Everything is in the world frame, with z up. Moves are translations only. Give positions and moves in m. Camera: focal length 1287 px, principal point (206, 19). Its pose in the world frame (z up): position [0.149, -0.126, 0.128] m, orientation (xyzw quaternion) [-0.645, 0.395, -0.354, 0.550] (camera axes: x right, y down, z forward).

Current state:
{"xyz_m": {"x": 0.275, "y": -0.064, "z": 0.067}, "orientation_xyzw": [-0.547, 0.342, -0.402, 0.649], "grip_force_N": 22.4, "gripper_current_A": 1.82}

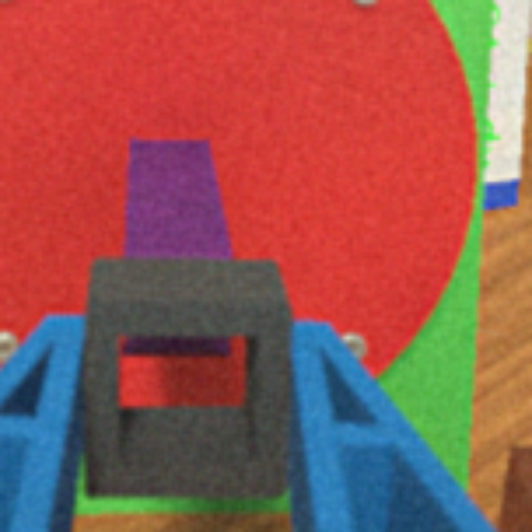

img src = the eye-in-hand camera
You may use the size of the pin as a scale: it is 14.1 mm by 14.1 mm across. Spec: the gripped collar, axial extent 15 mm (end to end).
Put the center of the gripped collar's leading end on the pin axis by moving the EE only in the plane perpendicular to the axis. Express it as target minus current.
{"x": 0.000, "y": 0.000, "z": 0.000}
